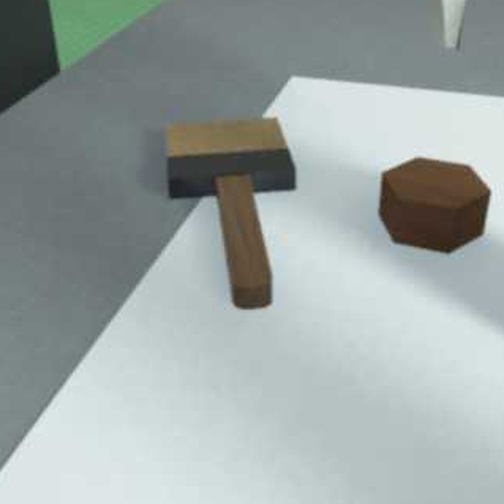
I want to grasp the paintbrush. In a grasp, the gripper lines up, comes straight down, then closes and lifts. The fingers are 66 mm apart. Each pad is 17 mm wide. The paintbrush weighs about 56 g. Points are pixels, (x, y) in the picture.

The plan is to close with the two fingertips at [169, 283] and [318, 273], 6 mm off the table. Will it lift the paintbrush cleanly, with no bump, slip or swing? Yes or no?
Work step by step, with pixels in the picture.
Way in: clear.
The fingers overlap it by 6 mm from their tips.
Width at the pads: 17 mm
Once gripped, the pads press on it head-on.
Weight: about 56 g
Center of mass: [231, 177], 93 mm horizontally from the middle of where it's gripped
The pads can hold that.
Answer: Yes
